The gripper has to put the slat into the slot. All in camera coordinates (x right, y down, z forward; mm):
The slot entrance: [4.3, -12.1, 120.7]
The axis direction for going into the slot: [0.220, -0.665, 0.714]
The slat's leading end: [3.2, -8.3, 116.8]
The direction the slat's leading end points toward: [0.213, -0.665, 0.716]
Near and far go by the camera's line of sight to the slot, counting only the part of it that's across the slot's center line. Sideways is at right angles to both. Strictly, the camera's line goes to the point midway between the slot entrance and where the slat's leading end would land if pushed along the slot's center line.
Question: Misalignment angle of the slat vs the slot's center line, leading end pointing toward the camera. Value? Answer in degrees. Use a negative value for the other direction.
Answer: -0.1

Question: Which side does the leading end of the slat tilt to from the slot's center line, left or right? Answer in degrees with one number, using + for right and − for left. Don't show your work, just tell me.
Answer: -0.4

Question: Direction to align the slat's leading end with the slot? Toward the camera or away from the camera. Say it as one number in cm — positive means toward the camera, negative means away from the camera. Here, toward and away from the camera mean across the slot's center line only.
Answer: 0.01
